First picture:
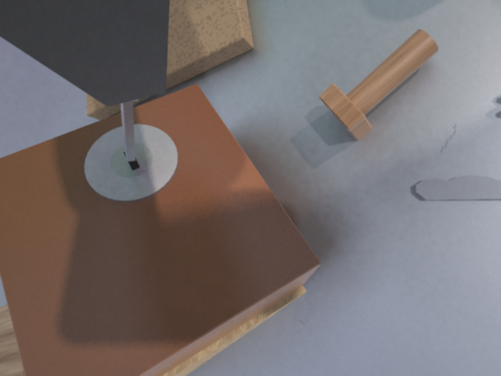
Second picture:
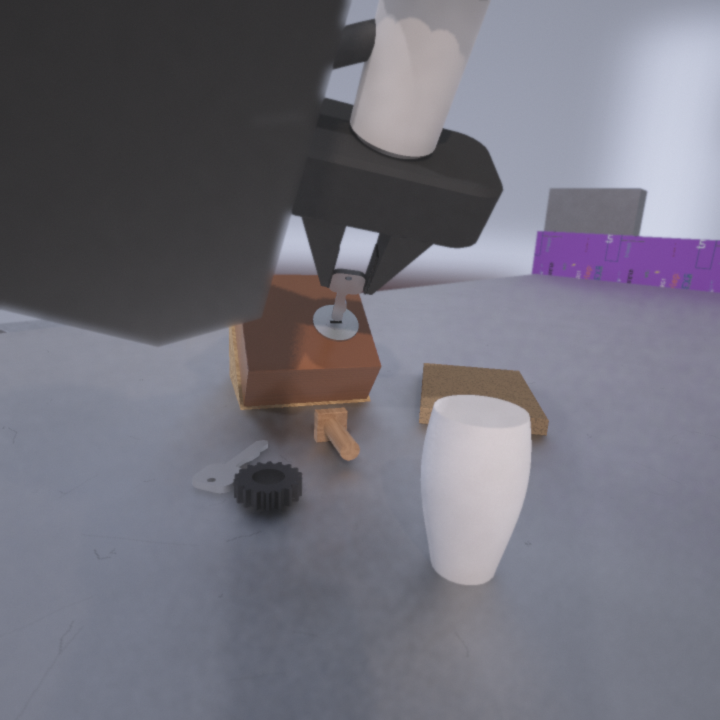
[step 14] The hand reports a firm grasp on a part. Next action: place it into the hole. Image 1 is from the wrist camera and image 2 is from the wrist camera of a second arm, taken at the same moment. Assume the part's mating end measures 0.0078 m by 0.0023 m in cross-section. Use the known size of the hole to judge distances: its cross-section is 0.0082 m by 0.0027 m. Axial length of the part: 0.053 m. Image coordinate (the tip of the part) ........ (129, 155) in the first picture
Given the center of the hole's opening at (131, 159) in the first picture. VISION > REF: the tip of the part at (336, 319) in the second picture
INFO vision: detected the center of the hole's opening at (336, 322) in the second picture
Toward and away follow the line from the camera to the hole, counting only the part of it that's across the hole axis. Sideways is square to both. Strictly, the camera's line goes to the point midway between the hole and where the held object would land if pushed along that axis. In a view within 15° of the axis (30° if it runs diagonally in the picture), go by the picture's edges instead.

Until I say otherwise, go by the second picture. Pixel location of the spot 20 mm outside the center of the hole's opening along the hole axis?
(342, 300)
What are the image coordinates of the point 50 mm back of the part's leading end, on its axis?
(348, 275)
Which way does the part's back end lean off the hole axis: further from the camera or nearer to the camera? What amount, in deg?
nearer, 12.8°
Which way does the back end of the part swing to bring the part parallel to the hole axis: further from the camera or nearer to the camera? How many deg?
further, 12.8°
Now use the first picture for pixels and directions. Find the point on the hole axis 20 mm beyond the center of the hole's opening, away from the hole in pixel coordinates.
(112, 120)
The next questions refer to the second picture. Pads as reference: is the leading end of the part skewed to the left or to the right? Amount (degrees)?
right, 4.5°
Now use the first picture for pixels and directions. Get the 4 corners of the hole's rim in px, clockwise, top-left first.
(123, 152), (131, 149), (140, 167), (132, 170)
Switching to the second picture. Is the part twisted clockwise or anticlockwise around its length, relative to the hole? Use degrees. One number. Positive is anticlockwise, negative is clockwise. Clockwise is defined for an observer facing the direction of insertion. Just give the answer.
-12.3
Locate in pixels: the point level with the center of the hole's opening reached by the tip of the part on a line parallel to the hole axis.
(336, 322)
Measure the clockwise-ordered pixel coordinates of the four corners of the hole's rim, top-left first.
(329, 320), (341, 320), (342, 323), (330, 323)
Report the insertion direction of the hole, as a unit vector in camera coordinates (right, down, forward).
[-0.24, 0.60, 0.76]
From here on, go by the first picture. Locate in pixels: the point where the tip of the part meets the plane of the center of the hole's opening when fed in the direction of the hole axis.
(131, 160)
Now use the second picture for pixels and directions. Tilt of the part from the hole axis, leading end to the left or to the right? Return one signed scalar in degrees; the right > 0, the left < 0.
0.9
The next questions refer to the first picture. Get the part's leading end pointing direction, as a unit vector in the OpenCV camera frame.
[-0.27, 0.47, 0.84]
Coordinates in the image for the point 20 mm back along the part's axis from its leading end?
(127, 116)
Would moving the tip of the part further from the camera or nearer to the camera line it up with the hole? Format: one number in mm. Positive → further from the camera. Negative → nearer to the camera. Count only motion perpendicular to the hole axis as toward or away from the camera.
0
